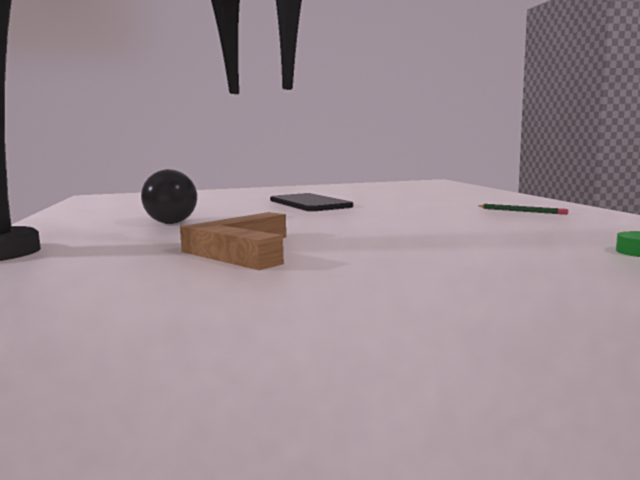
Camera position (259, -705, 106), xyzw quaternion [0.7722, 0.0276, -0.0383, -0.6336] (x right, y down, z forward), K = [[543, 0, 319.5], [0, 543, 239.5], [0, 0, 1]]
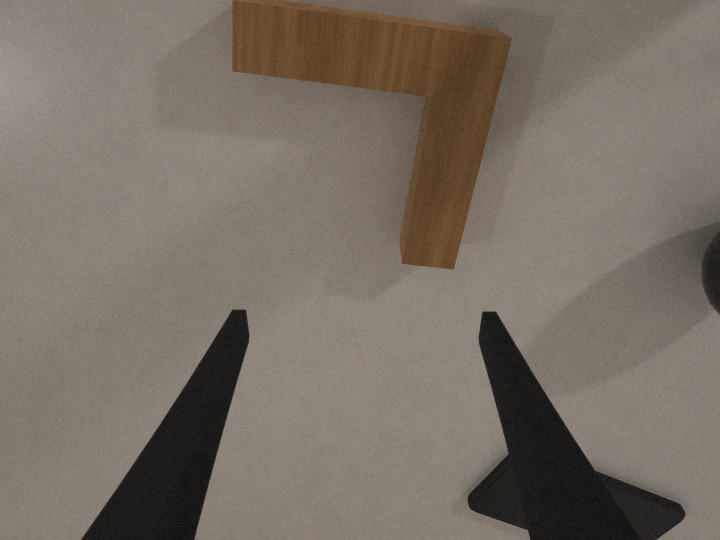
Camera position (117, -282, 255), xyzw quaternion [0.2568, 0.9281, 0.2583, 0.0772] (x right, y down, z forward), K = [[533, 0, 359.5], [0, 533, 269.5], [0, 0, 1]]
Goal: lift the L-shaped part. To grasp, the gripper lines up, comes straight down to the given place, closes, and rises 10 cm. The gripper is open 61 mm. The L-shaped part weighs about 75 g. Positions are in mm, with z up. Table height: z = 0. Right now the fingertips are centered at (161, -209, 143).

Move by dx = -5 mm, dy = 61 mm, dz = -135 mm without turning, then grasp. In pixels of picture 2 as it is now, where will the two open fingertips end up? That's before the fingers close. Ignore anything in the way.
(375, 243) and (491, 244)

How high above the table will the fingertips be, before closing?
8 mm

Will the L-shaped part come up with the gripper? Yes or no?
Yes

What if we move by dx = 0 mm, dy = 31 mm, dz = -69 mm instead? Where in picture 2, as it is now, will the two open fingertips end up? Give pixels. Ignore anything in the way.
(328, 272) and (481, 273)

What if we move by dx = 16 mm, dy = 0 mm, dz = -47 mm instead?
(236, 259) and (412, 260)

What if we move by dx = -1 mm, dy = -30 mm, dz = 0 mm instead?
(171, 233) and (428, 235)

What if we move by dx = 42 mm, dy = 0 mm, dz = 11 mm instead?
(114, 411) and (343, 413)

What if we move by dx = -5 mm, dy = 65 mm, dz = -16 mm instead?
(386, 420) and (566, 422)

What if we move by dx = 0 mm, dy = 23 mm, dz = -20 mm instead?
(304, 334) and (499, 336)

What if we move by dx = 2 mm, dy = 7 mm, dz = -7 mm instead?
(261, 329) and (478, 331)

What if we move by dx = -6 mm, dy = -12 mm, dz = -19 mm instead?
(250, 243) and (469, 245)
